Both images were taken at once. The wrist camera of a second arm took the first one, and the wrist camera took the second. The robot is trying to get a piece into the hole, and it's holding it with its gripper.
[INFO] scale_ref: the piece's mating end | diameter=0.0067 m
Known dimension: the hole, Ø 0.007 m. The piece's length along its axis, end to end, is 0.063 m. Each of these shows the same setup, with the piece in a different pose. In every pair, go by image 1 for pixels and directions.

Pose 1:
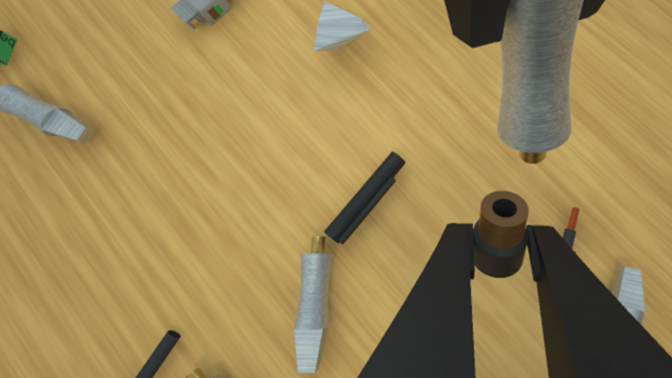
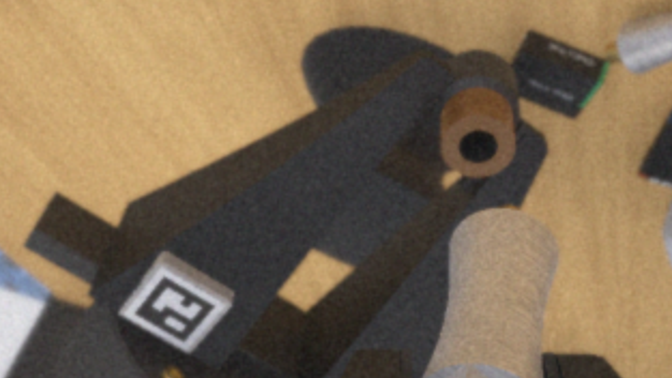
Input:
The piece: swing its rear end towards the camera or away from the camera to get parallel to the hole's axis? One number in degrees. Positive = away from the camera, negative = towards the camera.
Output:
5
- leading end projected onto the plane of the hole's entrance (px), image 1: (522, 205)
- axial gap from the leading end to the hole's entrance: 19.1 mm

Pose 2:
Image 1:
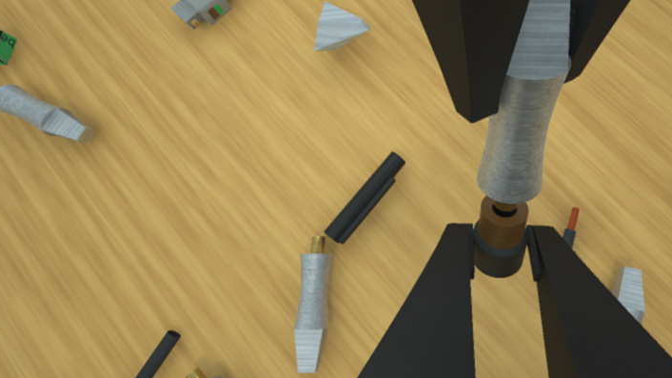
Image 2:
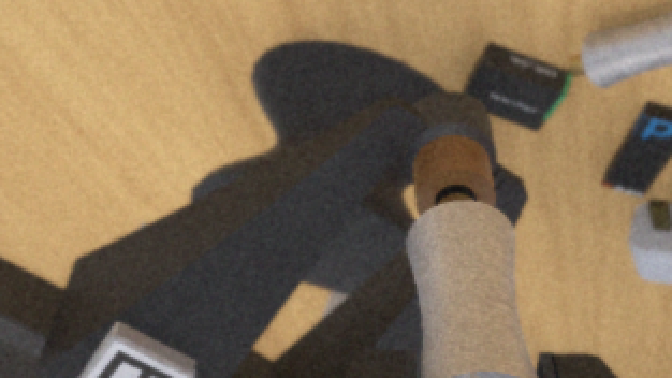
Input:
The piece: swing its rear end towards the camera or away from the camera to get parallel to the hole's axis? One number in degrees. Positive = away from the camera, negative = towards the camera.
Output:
0
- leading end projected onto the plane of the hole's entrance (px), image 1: (504, 207)
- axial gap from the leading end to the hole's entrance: 2.2 mm

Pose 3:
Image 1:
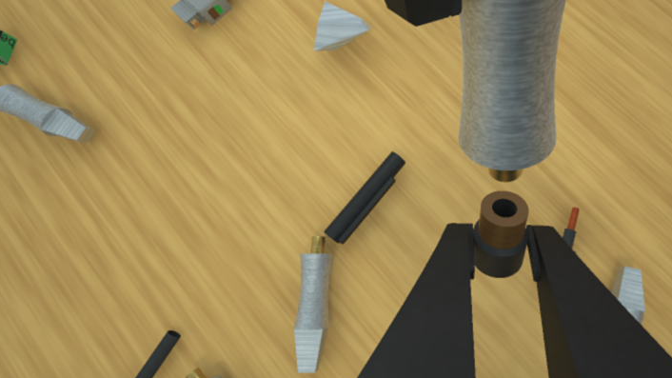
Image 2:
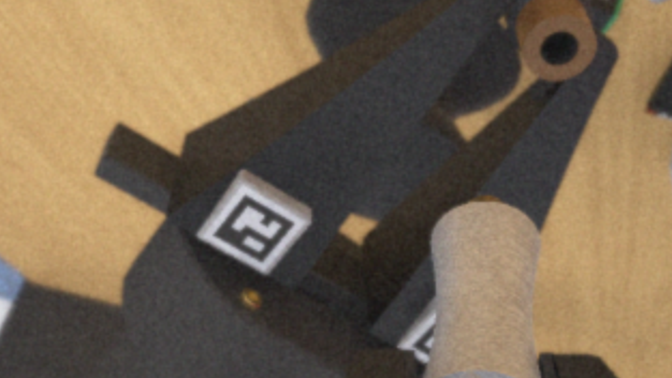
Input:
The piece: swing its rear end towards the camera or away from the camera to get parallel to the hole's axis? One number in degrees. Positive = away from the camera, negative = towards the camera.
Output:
5
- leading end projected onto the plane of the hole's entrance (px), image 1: (491, 267)
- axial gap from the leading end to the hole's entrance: 32.8 mm

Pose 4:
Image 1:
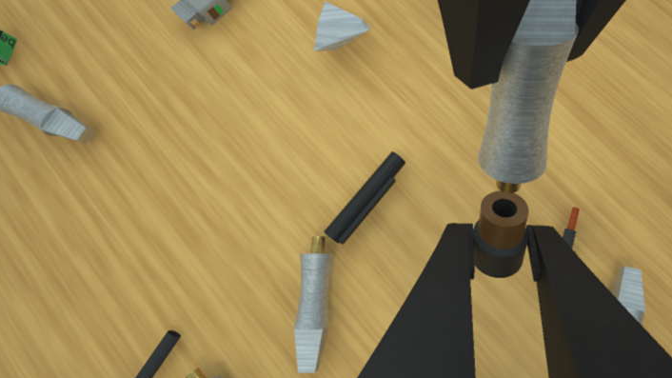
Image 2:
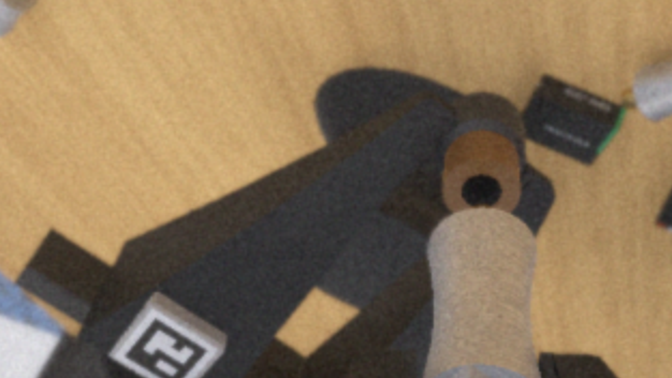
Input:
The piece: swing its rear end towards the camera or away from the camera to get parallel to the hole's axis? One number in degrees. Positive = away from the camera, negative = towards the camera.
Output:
0
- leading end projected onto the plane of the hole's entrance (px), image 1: (504, 207)
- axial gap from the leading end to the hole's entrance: 9.2 mm
